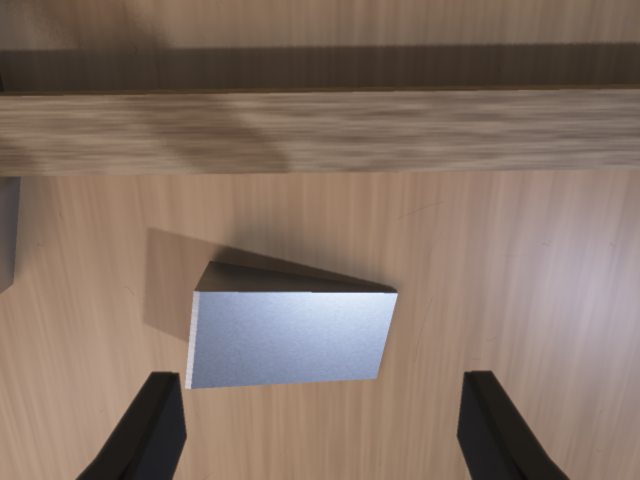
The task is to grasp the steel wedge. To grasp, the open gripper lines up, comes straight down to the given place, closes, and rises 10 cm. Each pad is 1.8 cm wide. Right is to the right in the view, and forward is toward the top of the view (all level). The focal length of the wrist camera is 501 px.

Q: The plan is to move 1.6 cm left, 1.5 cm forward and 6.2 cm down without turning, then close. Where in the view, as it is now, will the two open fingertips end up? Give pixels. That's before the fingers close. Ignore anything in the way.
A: [179, 243] and [367, 242]

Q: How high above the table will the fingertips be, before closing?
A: 1.6 cm

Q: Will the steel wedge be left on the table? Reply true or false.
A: true

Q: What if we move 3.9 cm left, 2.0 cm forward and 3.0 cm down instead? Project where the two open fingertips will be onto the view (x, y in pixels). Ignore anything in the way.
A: [58, 268] and [291, 267]

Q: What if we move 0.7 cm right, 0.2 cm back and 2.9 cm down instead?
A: [235, 343] and [457, 342]

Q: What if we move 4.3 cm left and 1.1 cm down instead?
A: [19, 374] and [271, 373]
